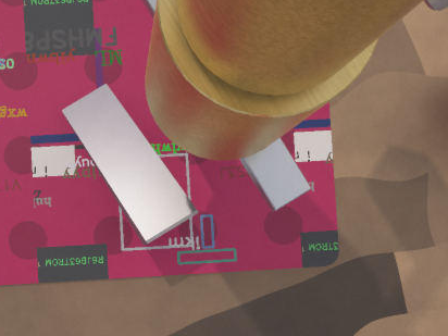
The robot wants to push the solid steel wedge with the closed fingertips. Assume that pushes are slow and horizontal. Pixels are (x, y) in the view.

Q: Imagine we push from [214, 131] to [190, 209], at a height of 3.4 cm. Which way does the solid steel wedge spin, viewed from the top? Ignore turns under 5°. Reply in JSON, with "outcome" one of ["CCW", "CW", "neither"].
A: {"outcome": "CW"}
